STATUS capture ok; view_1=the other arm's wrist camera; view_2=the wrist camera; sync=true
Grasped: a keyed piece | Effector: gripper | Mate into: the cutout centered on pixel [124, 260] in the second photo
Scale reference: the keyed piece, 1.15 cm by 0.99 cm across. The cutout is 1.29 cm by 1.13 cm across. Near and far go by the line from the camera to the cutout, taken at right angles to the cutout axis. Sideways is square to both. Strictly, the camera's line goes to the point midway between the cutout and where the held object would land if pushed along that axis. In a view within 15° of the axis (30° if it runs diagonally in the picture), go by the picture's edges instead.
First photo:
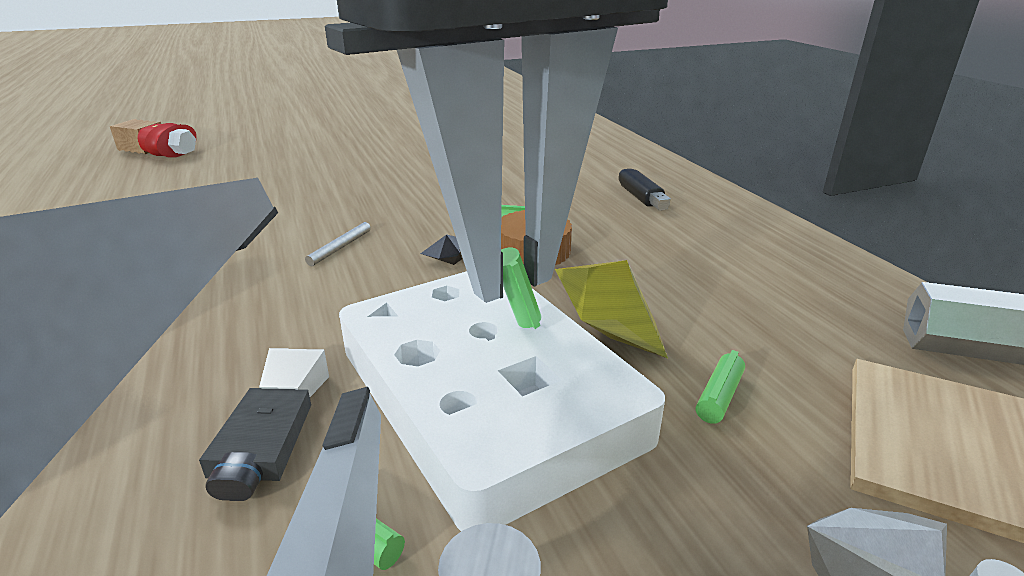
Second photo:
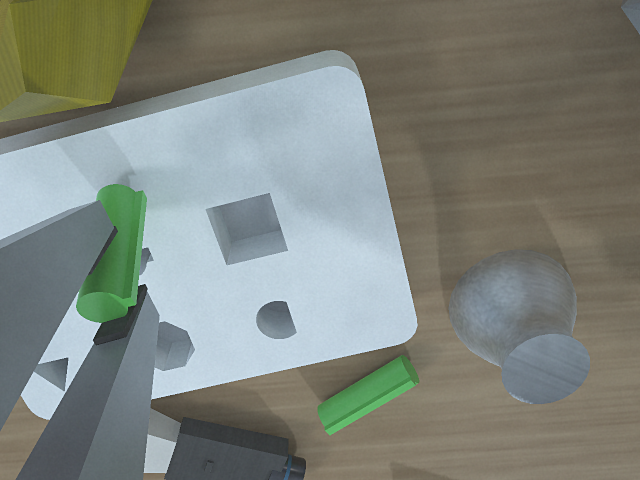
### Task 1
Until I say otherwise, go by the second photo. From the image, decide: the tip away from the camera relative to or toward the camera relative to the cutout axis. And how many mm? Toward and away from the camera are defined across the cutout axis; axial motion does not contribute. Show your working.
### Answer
The second photo: tip at (118, 200), cutout at (124, 260)
The first photo: tip at (529, 318), cutout at (483, 330)
Let g be the gap along the axis, d the offset away from the second photo's camera, and s the offset to the right in the second photo
s ≈ -8.5 mm
In the second photo it looks -12.1 mm out along the axis: 0.54 g + 0.84 d + 0.04 s = -12.1
In the first photo it looks 3.9 mm out along the axis: 0.83 g + 0.19 d - 0.53 s = 3.9
Solving: g = 2.9 mm, d = -15.9 mm
Answer: Toward, 15.9 mm

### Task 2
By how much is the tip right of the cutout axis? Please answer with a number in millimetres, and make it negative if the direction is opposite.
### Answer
-8.5

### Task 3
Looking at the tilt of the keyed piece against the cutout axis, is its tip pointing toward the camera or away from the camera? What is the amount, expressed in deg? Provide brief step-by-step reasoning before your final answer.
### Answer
Tip at (118, 200)
30 mm back along its center line: (103, 298)
If it were straight, that would be at (77, 261)
The difference has a component of 25.9 px away from the camera
At about 4.2 px/mm, that's 25.9 / 4.2 = 6.2 mm
Its back end leans asin(6.2 / 30) = 12° that way, so its tip points toward the camera
Answer: Toward, 12°
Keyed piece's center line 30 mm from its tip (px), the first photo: (507, 261)
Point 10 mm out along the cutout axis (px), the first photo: (482, 308)
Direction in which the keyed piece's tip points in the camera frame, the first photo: [0.27, 0.71, 0.64]
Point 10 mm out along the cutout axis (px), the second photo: (113, 280)
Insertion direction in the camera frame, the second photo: [-0.02, -0.45, 0.89]
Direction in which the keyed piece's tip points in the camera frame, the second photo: [-0.12, -0.71, 0.69]
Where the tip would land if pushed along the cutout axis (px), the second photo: (121, 195)
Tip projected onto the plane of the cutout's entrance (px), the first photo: (529, 325)

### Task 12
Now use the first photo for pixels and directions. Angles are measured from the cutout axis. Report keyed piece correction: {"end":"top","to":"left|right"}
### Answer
{"end":"top","to":"right"}

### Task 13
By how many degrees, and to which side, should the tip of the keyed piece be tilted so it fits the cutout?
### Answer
16° to the left

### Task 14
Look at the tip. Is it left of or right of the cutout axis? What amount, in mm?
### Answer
Right, 17.8 mm

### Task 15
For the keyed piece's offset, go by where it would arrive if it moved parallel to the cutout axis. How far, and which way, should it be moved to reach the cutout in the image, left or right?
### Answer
17.8 mm left
